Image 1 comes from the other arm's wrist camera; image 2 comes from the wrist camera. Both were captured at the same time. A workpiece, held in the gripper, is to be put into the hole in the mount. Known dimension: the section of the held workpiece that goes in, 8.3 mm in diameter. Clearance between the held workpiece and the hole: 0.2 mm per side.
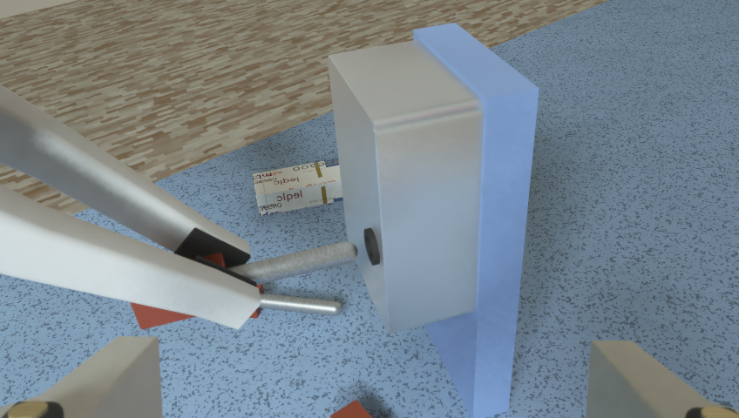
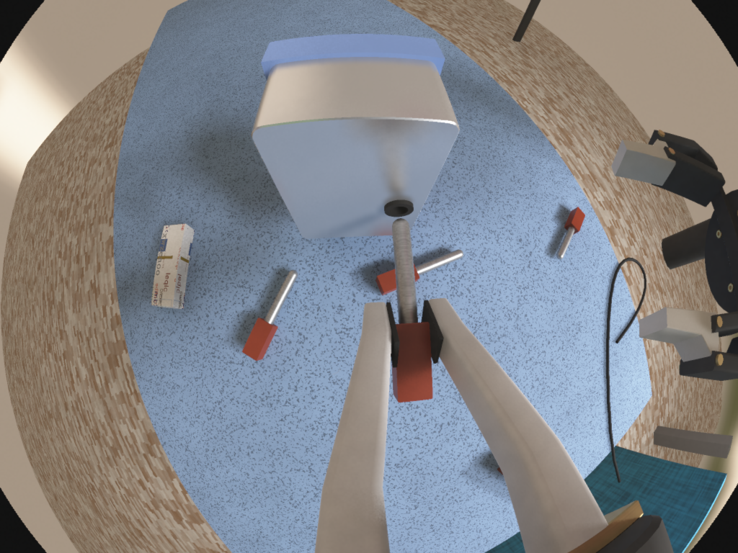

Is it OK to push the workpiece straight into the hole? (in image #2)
Yes. It's lined up and straight, so slide it straight in.
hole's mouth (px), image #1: (368, 247)
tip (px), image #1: (357, 249)
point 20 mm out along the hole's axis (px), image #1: (316, 259)
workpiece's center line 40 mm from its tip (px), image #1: (250, 274)
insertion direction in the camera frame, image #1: [0.96, -0.22, 0.20]
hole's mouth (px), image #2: (399, 210)
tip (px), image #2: (400, 219)
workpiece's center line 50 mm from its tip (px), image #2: (408, 328)
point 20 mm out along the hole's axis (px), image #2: (403, 250)
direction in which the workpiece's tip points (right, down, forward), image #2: [-0.05, -0.97, 0.22]
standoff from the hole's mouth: 4.5 mm
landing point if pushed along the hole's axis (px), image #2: (399, 210)
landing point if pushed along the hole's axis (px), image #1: (368, 247)
